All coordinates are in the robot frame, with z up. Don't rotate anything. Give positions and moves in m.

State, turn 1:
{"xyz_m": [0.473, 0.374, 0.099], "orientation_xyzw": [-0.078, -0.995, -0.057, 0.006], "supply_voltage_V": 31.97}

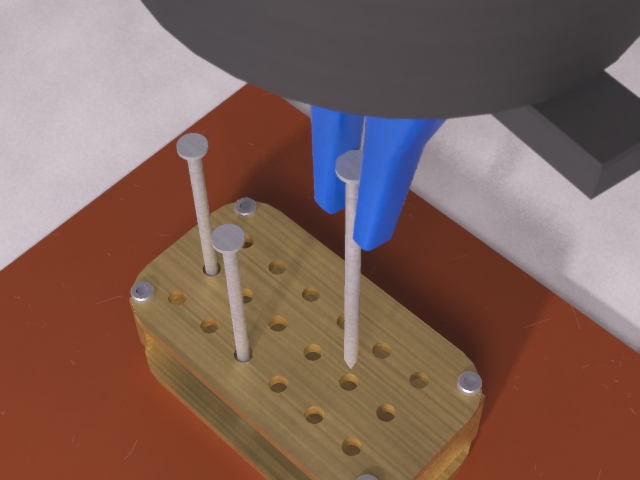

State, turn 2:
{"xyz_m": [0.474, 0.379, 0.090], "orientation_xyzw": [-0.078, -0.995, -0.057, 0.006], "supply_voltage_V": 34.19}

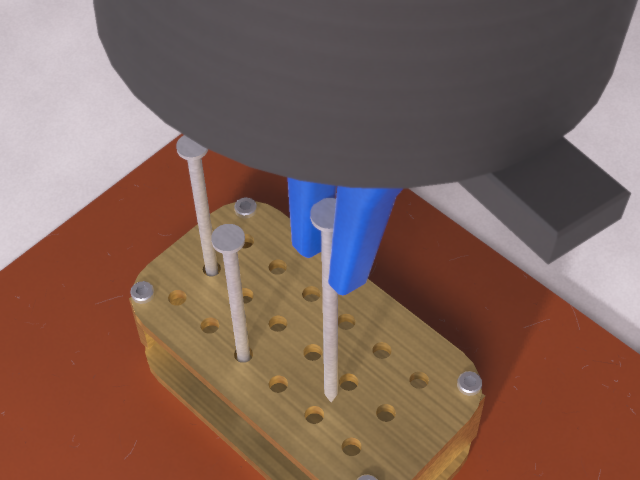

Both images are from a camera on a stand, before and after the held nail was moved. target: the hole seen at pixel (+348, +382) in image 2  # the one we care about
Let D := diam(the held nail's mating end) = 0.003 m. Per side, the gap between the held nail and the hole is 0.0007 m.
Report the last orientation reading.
[-0.078, -0.995, -0.057, 0.006]
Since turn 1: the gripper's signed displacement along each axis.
[0.001, 0.005, -0.009]
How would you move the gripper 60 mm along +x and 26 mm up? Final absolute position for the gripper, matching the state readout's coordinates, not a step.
[0.534, 0.379, 0.116]
